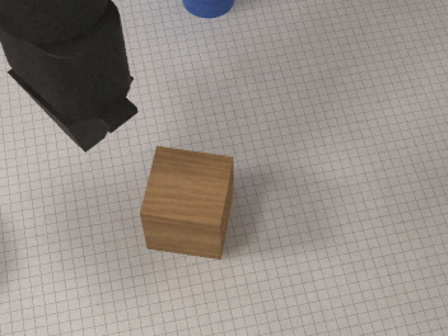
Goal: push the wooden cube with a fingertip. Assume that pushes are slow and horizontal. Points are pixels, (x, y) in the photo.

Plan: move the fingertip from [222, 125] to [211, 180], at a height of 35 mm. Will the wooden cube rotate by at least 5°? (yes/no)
yes

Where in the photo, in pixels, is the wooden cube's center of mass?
[189, 203]

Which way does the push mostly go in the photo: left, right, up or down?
down
